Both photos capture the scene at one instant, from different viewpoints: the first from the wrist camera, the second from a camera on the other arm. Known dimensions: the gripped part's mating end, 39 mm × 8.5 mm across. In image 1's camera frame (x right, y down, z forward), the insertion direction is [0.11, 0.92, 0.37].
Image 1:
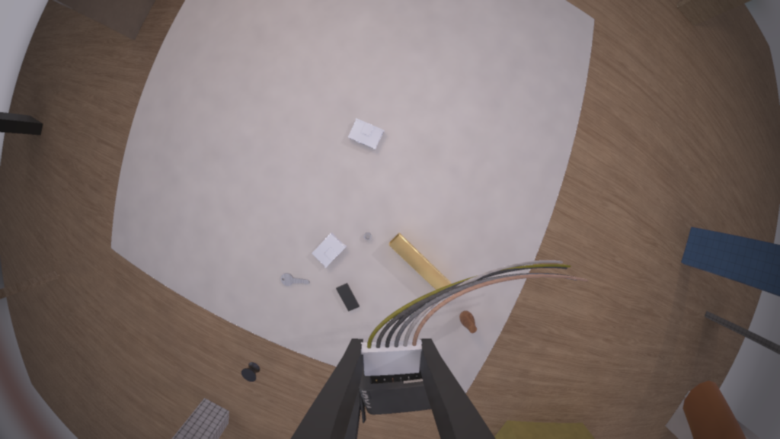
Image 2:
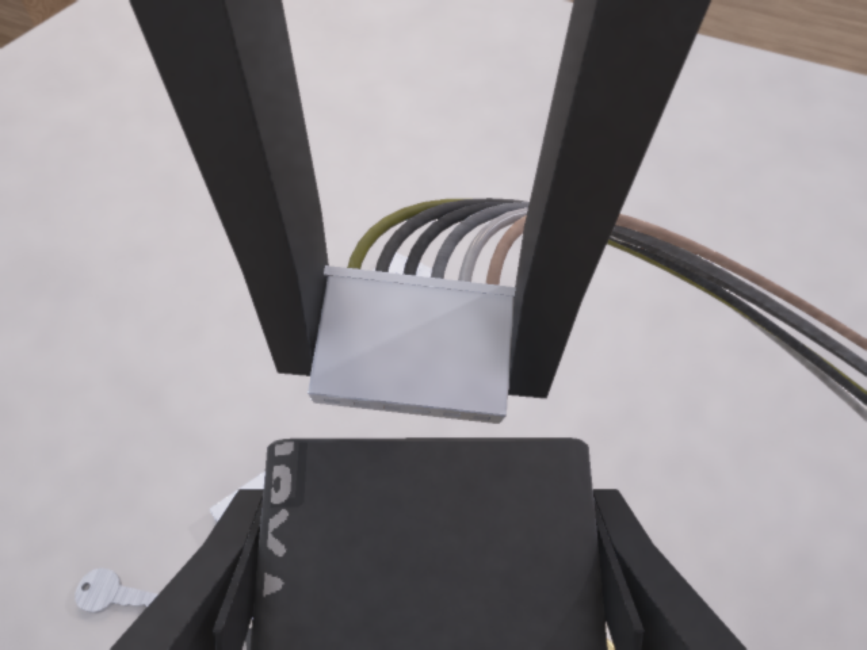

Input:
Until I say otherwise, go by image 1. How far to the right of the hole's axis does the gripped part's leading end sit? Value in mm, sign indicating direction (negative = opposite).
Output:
-3
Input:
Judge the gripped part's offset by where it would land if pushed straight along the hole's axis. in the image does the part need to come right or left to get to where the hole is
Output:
right
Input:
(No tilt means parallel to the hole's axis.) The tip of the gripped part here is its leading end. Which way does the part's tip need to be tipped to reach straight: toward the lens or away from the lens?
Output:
Toward the lens, by 2°.
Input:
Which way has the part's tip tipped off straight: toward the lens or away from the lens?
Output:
Away from the lens, by 2°.
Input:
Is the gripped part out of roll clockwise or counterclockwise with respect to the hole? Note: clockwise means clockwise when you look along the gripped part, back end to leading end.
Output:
Counterclockwise
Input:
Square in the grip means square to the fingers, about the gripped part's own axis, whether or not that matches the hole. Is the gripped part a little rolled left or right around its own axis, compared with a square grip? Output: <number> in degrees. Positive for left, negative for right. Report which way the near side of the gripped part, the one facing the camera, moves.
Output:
-4
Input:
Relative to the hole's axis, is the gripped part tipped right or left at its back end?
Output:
Right
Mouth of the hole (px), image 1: (396, 377)
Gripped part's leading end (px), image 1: (391, 370)
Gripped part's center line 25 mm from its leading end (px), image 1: (391, 348)
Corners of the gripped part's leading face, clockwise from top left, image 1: (364, 366), (417, 363), (419, 372), (364, 375)
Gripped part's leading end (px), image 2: (406, 409)
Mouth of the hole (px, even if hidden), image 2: (420, 447)
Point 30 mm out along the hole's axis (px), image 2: (420, 304)
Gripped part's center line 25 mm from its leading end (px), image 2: (420, 294)
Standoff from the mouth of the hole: 8 mm
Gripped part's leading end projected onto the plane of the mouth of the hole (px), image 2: (406, 448)
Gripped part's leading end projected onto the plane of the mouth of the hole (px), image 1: (392, 376)
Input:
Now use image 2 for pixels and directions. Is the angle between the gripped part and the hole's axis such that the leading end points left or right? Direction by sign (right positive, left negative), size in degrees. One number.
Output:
-6
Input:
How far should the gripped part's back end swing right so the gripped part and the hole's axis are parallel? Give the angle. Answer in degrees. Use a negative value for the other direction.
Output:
-6
